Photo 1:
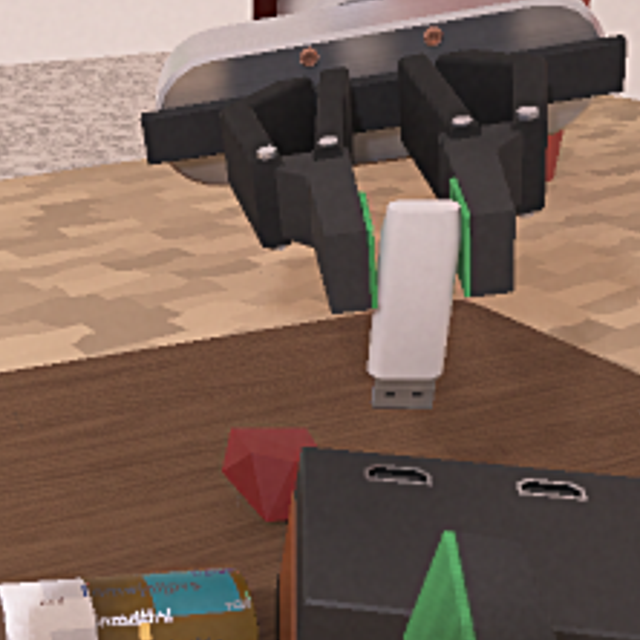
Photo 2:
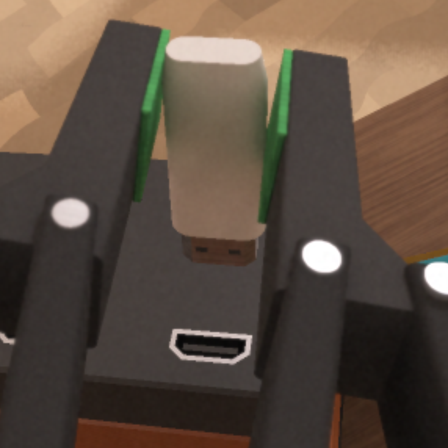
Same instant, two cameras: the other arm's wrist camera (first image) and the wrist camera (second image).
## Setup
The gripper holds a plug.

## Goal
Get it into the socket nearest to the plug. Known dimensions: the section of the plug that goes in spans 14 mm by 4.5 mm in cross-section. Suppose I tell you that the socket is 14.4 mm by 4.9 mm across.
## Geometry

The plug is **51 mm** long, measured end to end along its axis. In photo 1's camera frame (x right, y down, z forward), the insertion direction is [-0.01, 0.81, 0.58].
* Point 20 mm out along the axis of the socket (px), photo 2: [199, 284]
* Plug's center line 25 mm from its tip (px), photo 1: [411, 311]
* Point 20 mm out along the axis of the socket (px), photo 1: [411, 408]
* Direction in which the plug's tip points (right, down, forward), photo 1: [0.06, 0.82, 0.57]
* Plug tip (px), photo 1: [400, 404]
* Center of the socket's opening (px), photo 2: [209, 346]
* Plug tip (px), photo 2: [219, 255]
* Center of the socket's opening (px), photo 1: [397, 474]
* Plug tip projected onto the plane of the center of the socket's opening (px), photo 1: [384, 482]

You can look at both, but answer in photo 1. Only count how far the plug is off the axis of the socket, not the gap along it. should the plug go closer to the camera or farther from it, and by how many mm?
farther from the camera, 4.8 mm

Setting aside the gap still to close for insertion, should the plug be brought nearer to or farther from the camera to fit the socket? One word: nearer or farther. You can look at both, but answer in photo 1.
farther

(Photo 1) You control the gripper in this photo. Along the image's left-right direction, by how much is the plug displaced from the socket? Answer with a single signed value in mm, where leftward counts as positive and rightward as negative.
+2.7 mm

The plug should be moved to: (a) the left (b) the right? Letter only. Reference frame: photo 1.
b
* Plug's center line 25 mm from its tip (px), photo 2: [216, 163]
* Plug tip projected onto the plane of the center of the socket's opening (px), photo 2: [229, 330]

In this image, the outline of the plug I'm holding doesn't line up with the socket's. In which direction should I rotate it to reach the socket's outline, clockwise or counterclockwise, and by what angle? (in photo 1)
Clockwise, 2°.

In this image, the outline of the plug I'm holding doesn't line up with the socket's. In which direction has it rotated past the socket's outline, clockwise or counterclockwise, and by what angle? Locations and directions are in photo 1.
Counterclockwise, 2°.
